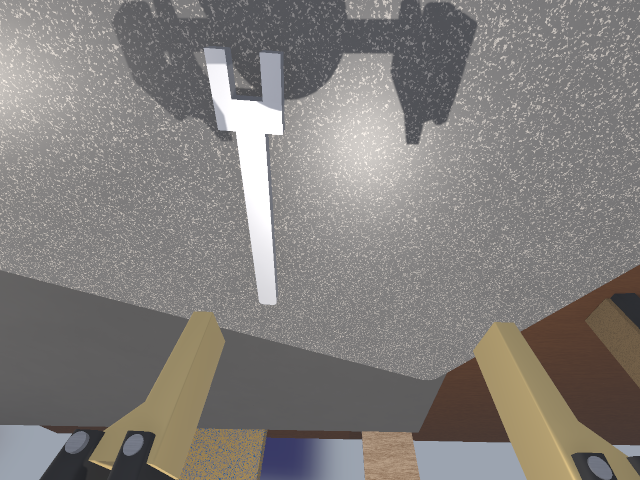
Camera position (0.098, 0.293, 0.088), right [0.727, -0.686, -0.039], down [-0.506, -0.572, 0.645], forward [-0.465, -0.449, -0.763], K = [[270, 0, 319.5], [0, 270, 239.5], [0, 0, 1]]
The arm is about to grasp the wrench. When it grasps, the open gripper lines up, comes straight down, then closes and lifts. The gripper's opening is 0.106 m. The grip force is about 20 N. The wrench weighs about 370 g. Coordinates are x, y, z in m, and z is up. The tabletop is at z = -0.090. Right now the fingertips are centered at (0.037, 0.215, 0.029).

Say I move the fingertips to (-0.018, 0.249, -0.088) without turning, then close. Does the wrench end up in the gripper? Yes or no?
Yes

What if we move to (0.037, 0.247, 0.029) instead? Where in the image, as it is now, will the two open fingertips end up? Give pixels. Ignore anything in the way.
(140, 288) and (443, 298)

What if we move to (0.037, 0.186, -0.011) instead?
(285, 286) and (473, 292)
